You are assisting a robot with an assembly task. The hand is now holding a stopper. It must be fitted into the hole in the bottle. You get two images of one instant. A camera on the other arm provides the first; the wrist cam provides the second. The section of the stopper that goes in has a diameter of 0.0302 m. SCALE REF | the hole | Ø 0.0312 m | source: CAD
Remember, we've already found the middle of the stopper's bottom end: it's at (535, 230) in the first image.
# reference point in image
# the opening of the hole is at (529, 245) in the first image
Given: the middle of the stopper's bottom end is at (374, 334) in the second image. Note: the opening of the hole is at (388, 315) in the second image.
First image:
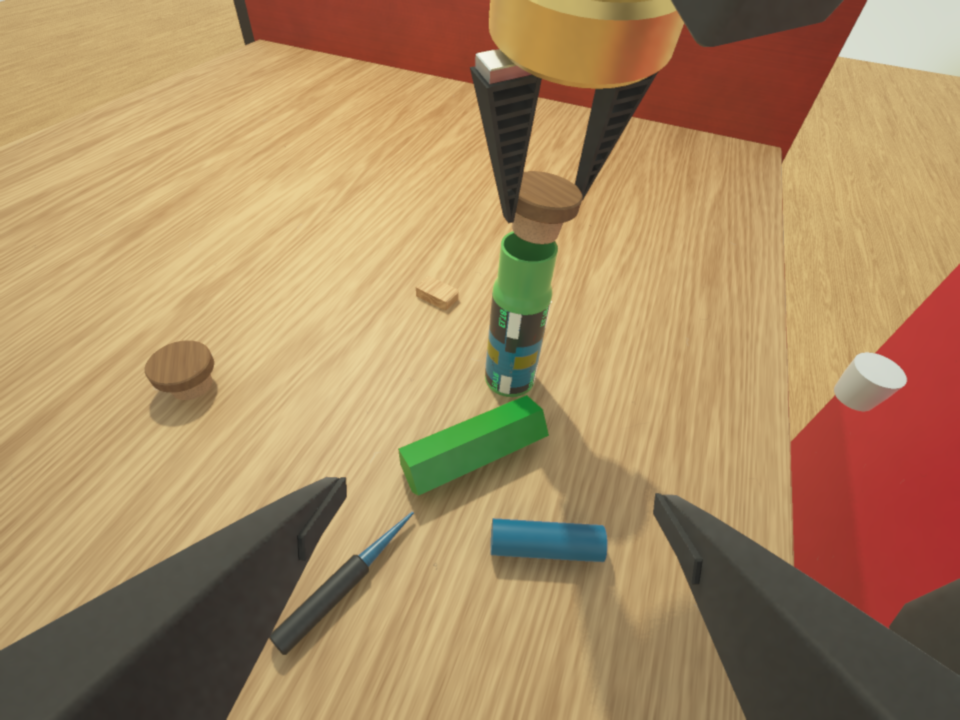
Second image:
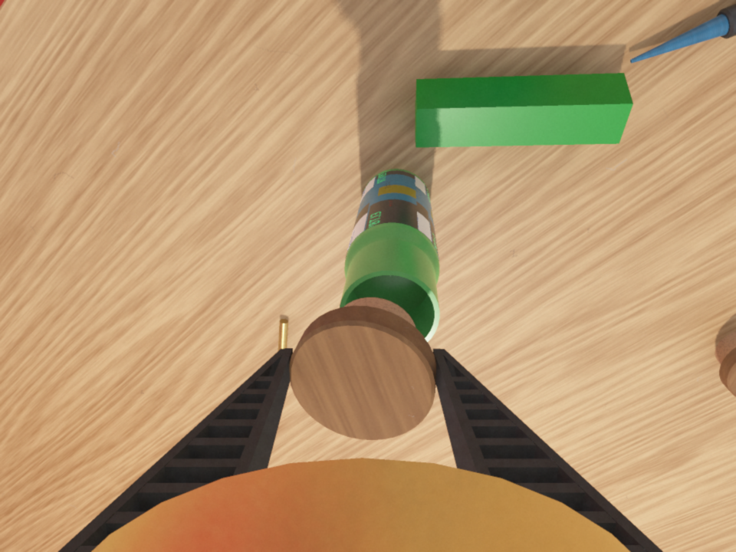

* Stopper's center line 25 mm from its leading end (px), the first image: (545, 191)
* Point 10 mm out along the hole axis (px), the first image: (531, 231)
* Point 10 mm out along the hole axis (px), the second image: (388, 331)
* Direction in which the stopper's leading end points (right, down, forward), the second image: [0.17, -0.44, 0.88]
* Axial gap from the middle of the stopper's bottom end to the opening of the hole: 0.79 cm
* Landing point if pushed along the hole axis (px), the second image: (375, 322)
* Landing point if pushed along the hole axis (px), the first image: (533, 241)
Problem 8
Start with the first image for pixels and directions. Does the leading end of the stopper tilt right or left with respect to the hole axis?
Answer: Left
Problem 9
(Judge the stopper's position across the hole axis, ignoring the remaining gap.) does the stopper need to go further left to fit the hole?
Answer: yes
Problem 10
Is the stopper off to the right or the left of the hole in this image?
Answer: The right
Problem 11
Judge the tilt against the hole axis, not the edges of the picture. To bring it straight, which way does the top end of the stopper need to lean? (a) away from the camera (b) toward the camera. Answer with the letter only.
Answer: b
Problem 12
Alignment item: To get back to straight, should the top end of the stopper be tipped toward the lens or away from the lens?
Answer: The top end should be tipped 3° toward the lens.
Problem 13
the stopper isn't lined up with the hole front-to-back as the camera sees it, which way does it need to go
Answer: forward, toward the camera
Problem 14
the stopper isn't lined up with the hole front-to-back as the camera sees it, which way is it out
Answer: back, away from the camera
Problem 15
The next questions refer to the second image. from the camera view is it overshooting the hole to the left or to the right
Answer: to the left
